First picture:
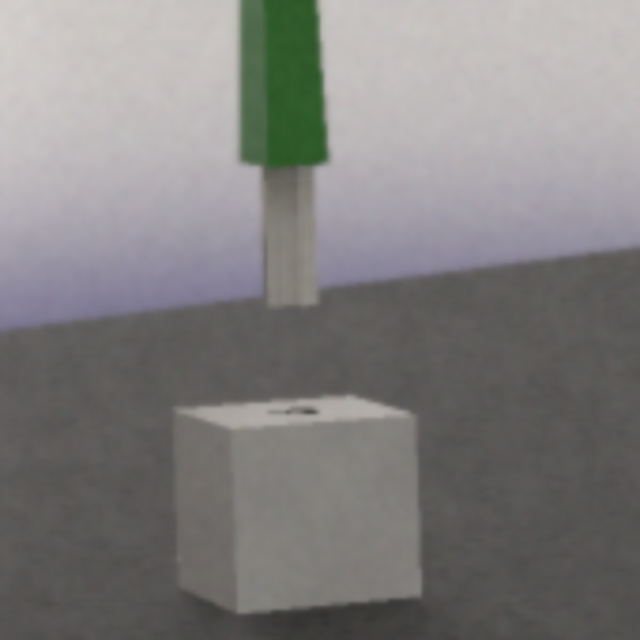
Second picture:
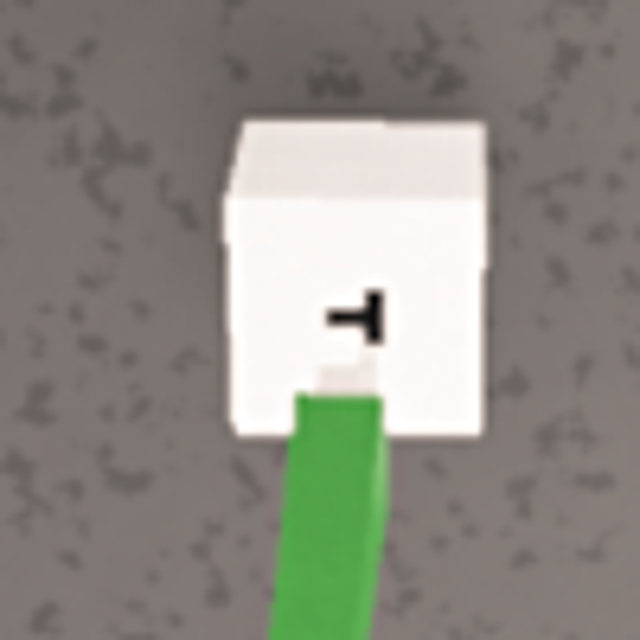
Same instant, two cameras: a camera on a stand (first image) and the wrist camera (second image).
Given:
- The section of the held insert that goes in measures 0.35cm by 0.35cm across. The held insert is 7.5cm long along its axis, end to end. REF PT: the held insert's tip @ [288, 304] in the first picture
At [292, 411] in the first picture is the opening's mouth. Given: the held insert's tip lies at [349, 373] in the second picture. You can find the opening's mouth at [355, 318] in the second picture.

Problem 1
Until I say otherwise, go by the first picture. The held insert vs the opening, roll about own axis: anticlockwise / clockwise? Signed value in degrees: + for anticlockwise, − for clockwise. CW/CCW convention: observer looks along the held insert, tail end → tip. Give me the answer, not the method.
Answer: 0.0
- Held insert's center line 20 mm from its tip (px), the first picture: [279, 42]
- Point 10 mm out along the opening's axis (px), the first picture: [287, 281]
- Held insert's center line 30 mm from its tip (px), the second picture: [321, 620]
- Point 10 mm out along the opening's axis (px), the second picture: [348, 385]
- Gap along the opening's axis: 8.2 mm
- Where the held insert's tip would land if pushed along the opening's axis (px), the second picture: [355, 318]
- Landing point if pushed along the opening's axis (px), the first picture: [292, 411]
